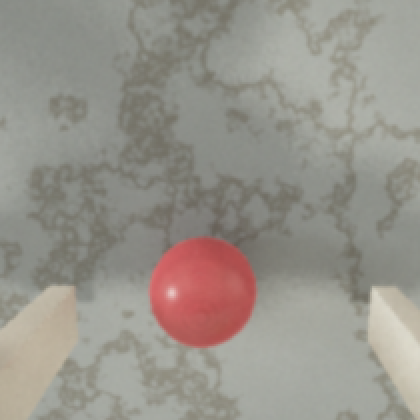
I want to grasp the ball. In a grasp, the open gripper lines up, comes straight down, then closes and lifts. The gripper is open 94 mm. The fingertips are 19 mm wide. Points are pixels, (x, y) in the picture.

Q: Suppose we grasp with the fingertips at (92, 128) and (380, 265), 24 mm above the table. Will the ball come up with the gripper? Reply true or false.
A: false
